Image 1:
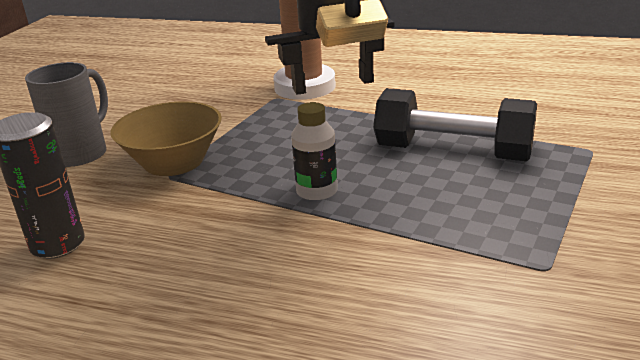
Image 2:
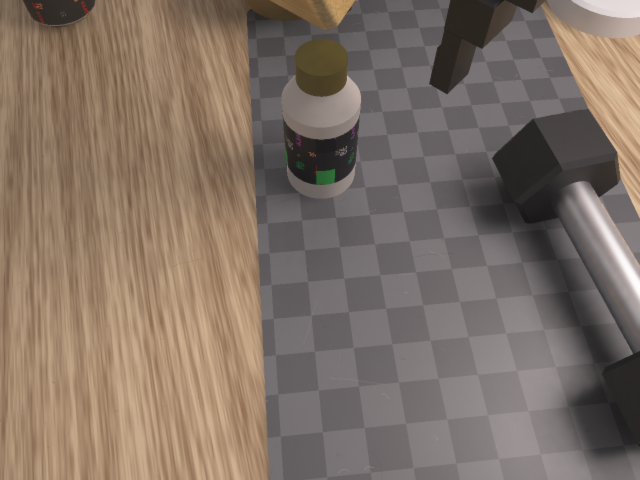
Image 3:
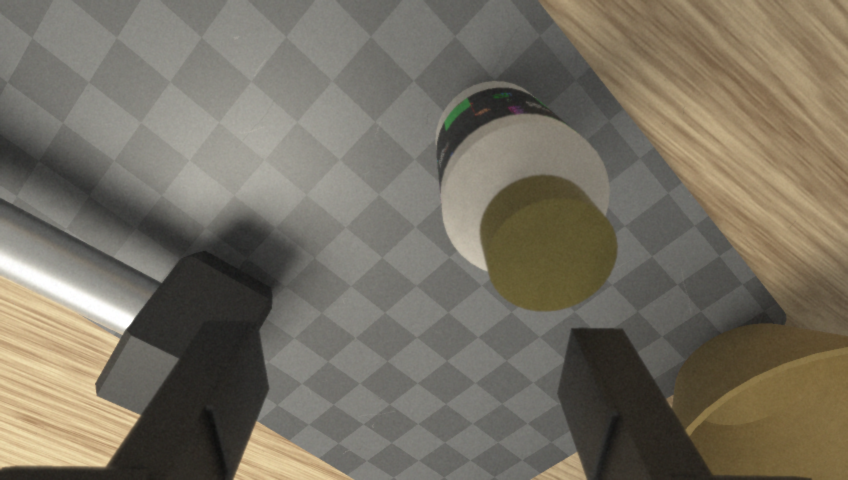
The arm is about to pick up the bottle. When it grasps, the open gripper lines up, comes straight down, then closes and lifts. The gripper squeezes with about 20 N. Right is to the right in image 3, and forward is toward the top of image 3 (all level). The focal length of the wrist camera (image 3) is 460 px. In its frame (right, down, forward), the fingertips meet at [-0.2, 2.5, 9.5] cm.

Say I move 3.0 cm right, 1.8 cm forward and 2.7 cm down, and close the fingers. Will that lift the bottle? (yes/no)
yes

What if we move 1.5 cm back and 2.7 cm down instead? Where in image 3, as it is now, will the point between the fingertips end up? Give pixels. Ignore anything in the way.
[416, 333]

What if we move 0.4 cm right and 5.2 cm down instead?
[429, 242]

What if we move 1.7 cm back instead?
[415, 418]

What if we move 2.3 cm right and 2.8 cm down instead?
[505, 284]
